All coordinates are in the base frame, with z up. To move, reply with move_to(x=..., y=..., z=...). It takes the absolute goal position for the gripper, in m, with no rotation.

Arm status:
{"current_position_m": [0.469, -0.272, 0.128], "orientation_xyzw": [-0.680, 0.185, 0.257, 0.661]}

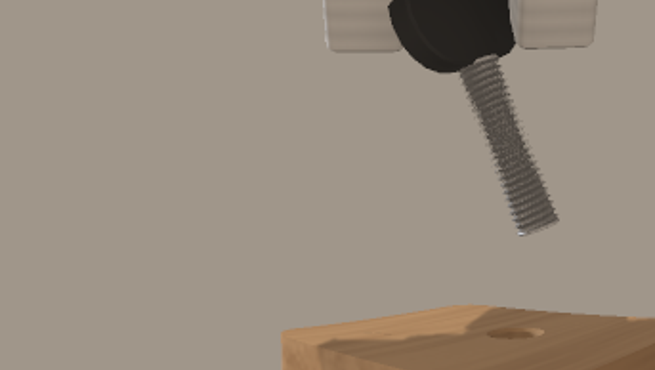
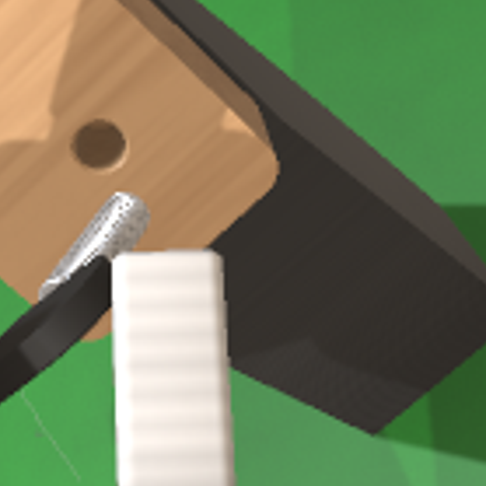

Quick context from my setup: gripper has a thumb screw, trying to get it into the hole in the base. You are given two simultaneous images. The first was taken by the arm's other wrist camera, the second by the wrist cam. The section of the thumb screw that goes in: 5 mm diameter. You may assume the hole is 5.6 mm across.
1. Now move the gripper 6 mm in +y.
move_to(x=0.469, y=-0.266, z=0.128)
